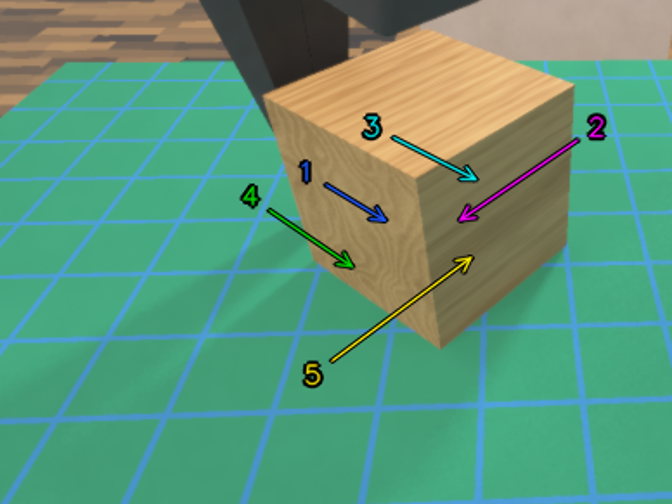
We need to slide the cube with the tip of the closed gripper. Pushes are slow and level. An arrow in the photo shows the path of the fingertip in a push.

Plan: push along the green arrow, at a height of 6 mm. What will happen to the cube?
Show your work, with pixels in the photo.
The push goes from (269, 210) to (351, 266).
In the photo, it goes mostly right.
The center of mass is at (433, 179). Projected to the push's height, it's at (440, 238).
The push's line passes below the center of mass.
Pushing right, below the center of mass, turns it counterclockwise.
Answer: It slides, and turns counterclockwise by about 20° (seen from above).
